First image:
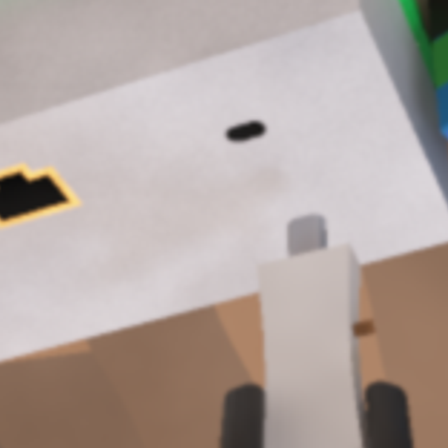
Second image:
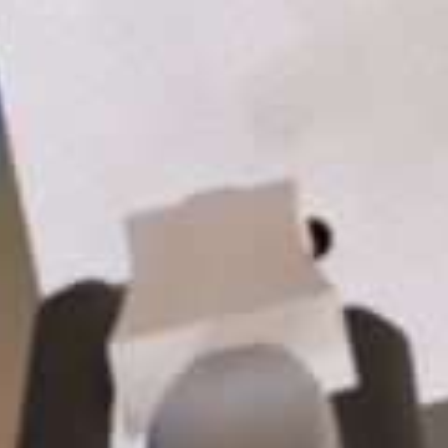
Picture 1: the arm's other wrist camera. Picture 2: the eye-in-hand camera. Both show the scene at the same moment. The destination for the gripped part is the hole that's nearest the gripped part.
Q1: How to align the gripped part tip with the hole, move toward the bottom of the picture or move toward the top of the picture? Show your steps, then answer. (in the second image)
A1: Tip at (213, 209), hole at (298, 242)
Gap along the axis ≈ 13.4 mm
Pushed straight in, it lands at (212, 175)
Its miss has a component of 67.4 px toward the top of the picture
Scale that way ≈ 12.07 px/mm
Offset = 67.4 / 12.07 = 5.6 mm
Answer: Down
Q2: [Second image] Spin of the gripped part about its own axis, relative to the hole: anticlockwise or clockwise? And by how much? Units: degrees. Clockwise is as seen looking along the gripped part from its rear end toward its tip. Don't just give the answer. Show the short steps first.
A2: Across its tip, its midline runs from (179, 217) to (248, 201)
Matched to the hole, that would run from (179, 217) to (248, 200)
So it's rolled about 1° clockwise
Answer: Clockwise, 1°
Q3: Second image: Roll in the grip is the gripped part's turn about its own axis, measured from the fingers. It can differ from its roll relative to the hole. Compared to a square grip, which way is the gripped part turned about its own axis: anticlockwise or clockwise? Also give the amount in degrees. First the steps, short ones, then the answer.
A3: Across its tip, its midline runs from (179, 217) to (248, 201)
Square in the fingers, that would run from (178, 205) to (248, 212)
So it's rolled about 18° anticlockwise
Answer: Anticlockwise, 18°
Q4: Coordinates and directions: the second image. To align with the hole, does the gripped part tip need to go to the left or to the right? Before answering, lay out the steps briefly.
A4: Tip at (213, 209), hole at (298, 242)
Gap along the axis ≈ 13.4 mm
Pushed straight in, it lands at (212, 175)
Its miss has a component of 85.2 px to the left
Scale that way ≈ 11.54 px/mm
Offset = 85.2 / 11.54 = 7.4 mm
Answer: Right
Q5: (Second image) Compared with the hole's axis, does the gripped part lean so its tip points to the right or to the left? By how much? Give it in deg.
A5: Left, 1°
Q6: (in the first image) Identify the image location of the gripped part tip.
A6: (306, 222)
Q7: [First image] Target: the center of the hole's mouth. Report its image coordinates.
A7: (245, 131)
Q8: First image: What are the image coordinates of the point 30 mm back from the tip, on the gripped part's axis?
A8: (314, 401)
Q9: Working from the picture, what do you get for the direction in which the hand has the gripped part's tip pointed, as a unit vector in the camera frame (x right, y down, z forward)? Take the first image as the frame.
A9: [-0.03, -0.83, 0.56]
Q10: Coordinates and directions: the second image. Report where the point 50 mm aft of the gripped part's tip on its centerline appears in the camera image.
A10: (239, 425)
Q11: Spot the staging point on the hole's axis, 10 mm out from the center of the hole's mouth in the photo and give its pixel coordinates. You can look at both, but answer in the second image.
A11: (304, 271)
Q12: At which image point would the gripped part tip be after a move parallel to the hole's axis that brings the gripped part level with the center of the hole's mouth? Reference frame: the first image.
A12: (301, 151)
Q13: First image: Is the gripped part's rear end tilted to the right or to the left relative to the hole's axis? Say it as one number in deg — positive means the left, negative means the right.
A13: 1
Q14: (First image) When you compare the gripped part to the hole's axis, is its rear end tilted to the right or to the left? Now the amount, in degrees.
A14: Left, 1°
